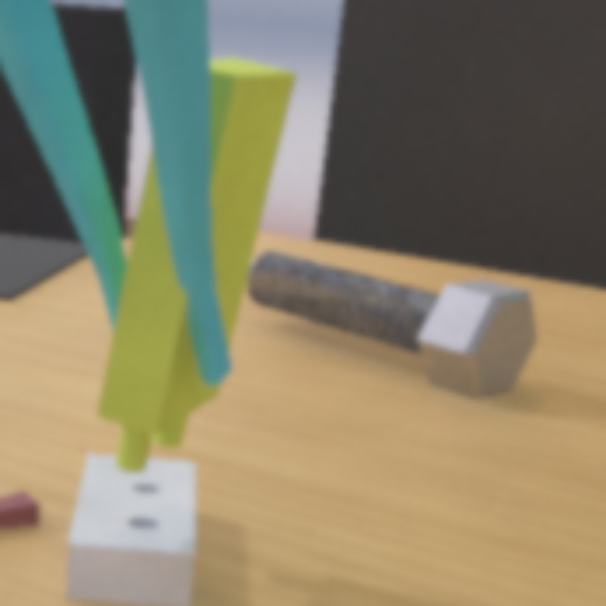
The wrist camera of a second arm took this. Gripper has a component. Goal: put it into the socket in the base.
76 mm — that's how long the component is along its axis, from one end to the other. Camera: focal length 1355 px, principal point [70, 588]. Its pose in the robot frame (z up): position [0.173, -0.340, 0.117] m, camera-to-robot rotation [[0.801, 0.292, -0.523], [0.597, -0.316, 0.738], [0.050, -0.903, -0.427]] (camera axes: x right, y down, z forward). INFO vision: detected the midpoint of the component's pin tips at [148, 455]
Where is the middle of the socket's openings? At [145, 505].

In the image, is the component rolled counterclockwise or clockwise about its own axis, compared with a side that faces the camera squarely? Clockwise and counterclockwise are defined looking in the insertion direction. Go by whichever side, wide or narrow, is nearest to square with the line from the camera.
Clockwise
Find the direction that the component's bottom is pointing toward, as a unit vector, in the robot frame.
[-0.12, -0.06, -0.99]
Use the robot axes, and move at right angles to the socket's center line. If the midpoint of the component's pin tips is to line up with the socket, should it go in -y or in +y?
+y
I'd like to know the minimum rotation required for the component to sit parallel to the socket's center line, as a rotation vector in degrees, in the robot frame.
[4, -7, 0]
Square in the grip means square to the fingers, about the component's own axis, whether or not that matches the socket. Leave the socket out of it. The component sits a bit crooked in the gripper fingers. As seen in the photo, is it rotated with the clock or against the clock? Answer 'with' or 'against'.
against
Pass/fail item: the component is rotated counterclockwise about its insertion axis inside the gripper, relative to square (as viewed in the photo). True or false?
True
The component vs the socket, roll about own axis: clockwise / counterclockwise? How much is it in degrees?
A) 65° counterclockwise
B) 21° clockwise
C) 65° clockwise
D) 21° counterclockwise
B
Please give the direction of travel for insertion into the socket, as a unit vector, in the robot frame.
[0.00, 0.00, -1.00]
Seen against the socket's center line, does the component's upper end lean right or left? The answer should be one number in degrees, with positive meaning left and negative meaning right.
-8
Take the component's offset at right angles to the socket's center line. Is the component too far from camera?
No
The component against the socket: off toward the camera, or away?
toward the camera
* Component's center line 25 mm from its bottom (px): [175, 337]
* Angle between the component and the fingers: 29°
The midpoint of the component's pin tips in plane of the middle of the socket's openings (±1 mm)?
No
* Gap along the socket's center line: 12.4 mm
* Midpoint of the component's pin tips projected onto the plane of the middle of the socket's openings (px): [144, 512]
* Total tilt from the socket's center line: 8°
